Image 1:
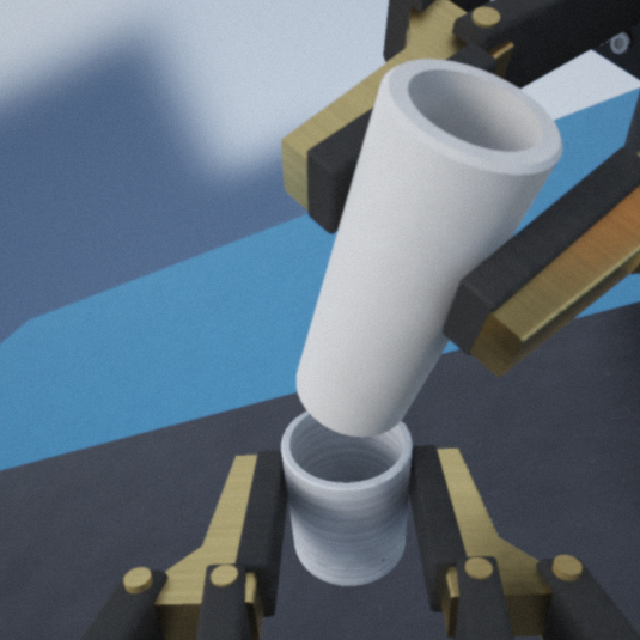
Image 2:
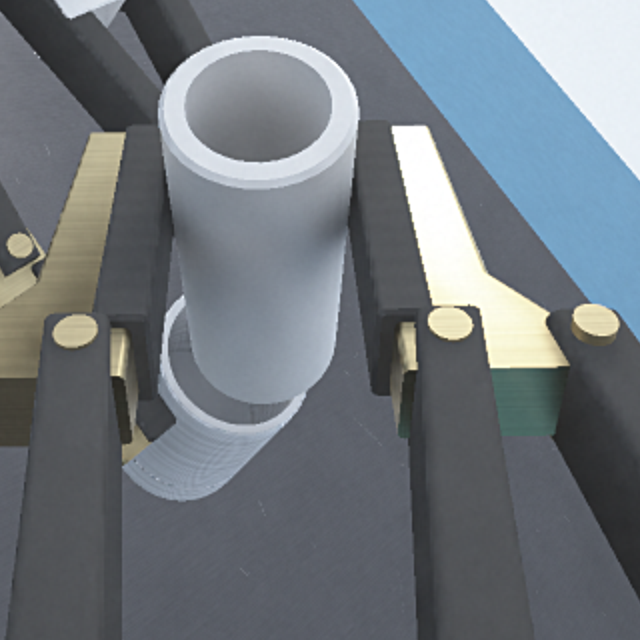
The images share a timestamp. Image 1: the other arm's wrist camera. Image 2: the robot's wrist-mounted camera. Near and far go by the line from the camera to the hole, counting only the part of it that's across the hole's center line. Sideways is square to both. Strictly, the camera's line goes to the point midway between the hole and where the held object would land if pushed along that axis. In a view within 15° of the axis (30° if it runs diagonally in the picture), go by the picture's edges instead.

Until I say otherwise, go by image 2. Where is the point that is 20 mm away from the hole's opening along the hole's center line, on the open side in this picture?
[276, 304]
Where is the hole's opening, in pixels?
[236, 354]
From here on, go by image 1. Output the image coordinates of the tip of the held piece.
[353, 387]
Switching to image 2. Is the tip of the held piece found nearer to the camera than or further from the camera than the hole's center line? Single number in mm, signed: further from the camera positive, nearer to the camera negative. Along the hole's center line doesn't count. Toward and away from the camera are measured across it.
-2.2
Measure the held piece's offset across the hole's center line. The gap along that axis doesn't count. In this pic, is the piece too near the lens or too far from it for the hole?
Too near
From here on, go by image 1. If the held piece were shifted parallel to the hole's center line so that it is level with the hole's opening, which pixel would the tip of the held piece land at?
[354, 435]
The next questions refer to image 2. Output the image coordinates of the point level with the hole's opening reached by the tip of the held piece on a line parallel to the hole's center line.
[235, 368]
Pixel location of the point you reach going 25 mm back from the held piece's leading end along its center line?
[261, 256]
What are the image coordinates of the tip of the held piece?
[263, 334]
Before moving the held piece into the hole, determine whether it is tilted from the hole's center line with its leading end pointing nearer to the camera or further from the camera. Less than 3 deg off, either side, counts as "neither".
further
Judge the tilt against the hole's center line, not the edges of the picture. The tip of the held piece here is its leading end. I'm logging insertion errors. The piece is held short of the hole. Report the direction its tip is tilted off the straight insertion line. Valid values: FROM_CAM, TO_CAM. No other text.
FROM_CAM
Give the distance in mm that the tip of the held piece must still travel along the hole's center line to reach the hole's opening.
13.8 mm
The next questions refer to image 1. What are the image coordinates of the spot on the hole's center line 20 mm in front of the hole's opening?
[344, 368]
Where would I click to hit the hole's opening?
[346, 440]
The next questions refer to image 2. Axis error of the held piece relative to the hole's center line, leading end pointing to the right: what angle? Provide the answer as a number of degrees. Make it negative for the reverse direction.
18
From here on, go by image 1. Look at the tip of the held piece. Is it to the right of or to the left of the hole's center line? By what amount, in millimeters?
1.9 mm right
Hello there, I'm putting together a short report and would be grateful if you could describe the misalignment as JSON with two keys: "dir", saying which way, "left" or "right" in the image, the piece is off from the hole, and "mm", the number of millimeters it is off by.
{"dir": "right", "mm": 1.9}
